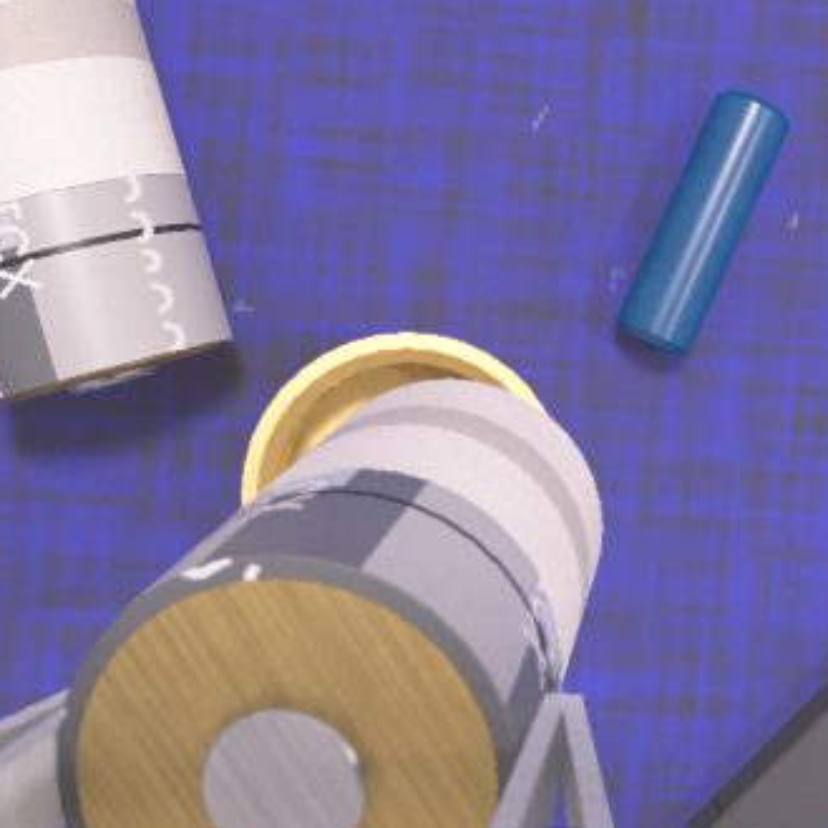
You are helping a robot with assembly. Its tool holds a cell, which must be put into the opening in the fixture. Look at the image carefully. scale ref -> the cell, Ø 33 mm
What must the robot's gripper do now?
Tilt the cell's back end 11 deg right and 10 deg toward the top of the picture, pivoting on its tip. Shift the cell 0.0062 m left. Then slide it straight in.
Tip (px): (453, 524)
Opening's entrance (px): (406, 492)
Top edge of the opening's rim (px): (406, 363)
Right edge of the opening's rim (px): (537, 490)
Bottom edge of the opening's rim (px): (406, 622)
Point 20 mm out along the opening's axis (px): (400, 511)
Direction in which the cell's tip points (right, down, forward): [0.03, -0.17, 0.98]
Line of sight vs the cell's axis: 20 deg
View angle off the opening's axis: 6 deg

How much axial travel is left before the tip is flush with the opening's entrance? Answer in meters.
Can't tell exactly from nearly end-on: about 0.0280 to 0.0490 m. A look from the side would help.
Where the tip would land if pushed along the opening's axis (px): (455, 493)
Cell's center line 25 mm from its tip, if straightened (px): (452, 559)
